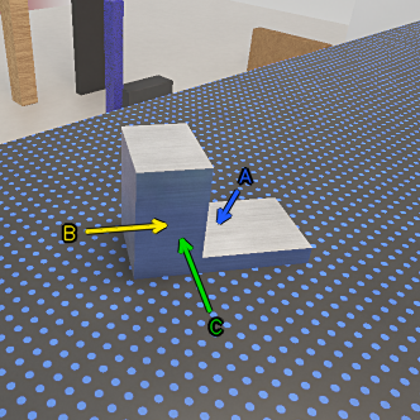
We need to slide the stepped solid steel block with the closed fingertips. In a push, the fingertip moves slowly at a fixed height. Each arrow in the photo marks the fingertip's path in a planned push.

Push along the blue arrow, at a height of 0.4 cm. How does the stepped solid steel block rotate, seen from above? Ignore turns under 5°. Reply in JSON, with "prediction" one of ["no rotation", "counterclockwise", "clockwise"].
{"prediction": "clockwise"}
